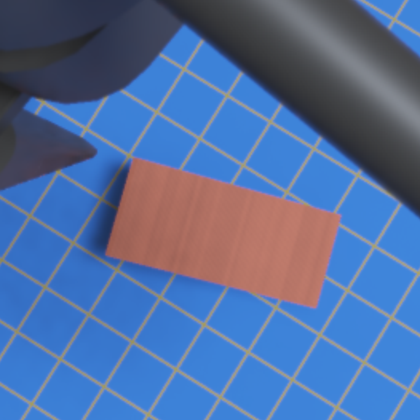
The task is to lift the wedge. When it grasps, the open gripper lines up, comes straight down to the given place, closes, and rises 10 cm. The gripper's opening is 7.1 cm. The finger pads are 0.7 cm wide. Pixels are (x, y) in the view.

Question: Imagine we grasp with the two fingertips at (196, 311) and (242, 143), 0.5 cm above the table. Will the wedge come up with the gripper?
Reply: Yes.
